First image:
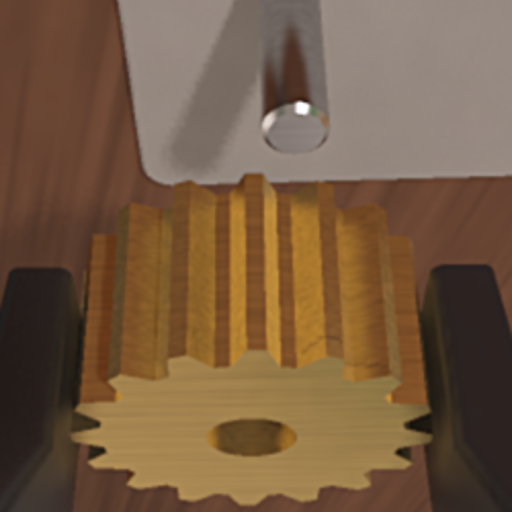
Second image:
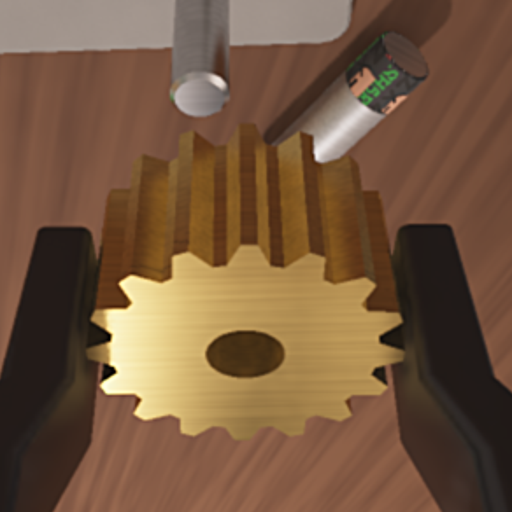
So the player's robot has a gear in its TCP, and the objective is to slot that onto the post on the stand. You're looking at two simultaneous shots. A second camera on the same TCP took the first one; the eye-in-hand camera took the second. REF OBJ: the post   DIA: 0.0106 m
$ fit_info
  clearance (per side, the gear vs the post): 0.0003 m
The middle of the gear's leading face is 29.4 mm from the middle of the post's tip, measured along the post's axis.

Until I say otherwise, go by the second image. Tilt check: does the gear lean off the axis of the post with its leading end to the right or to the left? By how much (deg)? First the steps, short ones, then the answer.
Leading end at x=243, y=233
20 mm back along its center line: x=245, y=332
If it were straight, that would be at x=244, y=340
The difference has a component of 0.3 px to the left
At about 6.91 px/mm, that's 0.3 / 6.91 = 0.0 mm
Its rear end leans asin(0.0 / 20) = 0° that way
So: 0°

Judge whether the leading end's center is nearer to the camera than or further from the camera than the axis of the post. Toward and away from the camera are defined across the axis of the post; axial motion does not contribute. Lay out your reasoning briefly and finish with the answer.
The second image: leading end at x=243, y=233, post at x=199, y=98
The first image: leading end at x=249, y=276, post at x=296, y=133
Let g be the gap along the axis, d the offset away from the second image's camera, and s the offset to the right in the second image
s ≈ 7.5 mm
In the second image it looks 21.1 mm out along the axis: 0.68 g + 0.73 d - 0.02 s = 21.1
In the first image it looks 18.7 mm out along the axis: 0.69 g - 0.72 d - 0.07 s = 18.7
Solving: g = 29.5 mm, d = 1.6 mm
So: further

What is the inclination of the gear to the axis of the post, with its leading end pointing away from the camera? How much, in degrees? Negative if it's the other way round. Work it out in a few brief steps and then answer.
If it were straight, the gear would be seen about 51° from end-on
It's seen about 46° from end-on
Its rear end leans 51 - 46 = 5° nearer to the camera, so its leading end points further from the camera
So: 5

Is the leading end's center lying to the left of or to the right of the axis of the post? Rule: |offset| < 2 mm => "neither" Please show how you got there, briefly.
Leading end at x=243, y=233, post at x=199, y=98
Gap along the axis ≈ 29.4 mm
Pushed straight on, it lands at x=241, y=105
Its miss has a component of 42.3 px to the right
Scale that way ≈ 5.63 px/mm
Offset = 42.3 / 5.63 = 7.5 mm
So: right

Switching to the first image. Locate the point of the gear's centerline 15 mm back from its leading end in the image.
x=250, y=373

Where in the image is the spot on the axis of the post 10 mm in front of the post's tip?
x=298, y=180

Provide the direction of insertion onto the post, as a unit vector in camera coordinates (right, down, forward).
[0.00, -0.79, 0.62]

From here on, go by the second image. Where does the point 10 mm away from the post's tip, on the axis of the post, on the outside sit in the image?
x=198, y=138

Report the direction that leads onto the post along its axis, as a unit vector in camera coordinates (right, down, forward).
[0.00, -0.79, 0.62]

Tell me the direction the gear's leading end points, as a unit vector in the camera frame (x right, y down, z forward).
[0.01, -0.72, 0.69]

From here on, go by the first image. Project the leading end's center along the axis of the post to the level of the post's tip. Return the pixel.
x=247, y=125
